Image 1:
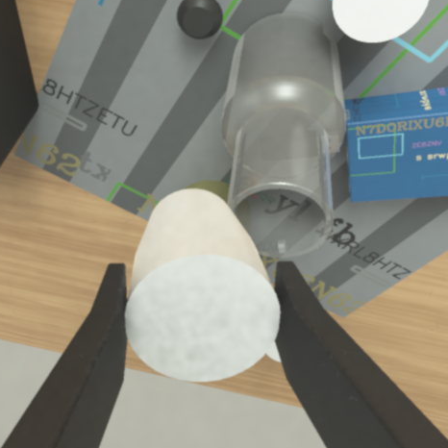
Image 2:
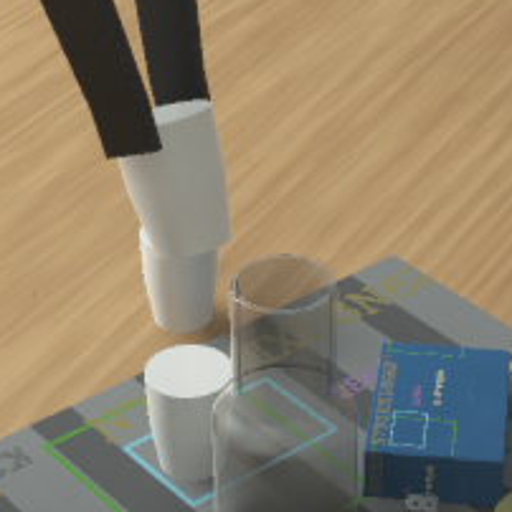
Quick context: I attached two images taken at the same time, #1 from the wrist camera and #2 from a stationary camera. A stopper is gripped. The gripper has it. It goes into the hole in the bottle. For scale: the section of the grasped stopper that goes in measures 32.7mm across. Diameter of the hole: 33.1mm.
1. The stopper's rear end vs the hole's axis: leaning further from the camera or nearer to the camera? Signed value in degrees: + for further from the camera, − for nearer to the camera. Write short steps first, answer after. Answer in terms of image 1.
If it were straight, the stopper would be seen about 47° from end-on
It's seen about 28° from end-on
Its rear end leans 47 - 28 = 19° nearer to the camera, so its leading end points further from the camera
=> -19

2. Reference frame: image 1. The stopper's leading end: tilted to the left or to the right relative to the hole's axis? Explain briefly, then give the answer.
Leading end at [191, 228]
30 mm back along its center line: [198, 284]
If it were straight, that would be at [174, 310]
The difference has a component of 22.0 px to the right
At about 3.93 px/mm, that's 22.0 / 3.93 = 5.6 mm
Its rear end leans asin(5.6 / 30) = 11° that way, so its leading end points to the left
=> left

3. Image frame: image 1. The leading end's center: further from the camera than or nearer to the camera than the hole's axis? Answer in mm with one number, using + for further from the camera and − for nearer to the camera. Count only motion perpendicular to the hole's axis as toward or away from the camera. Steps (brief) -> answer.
Image 1: leading end at [191, 228], hole at [278, 223]
Image 2: leading end at [194, 245], hole at [283, 282]
Let g be the gap along the axis, d the offset away from image 1's camera, and s the offset to the right in image 1
s ≈ -27.7 mm
In image 1 it looks 2.7 mm out along the axis: 0.71 g + 0.7 d + 0.07 s = 2.7
In image 2 it looks 12.5 mm out along the axis: 0.83 g - 0.22 d + 0.51 s = 12.5
Solving: g = 26.7 mm, d = -20.4 mm
=> -20.4
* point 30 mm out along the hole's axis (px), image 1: [275, 290]
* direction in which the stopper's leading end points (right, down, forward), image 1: [-0.02, -0.41, 0.91]
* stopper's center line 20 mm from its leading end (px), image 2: [179, 188]
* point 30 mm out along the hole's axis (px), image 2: [282, 209]
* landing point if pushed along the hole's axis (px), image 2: [196, 312]
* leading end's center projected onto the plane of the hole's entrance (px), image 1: [203, 171]
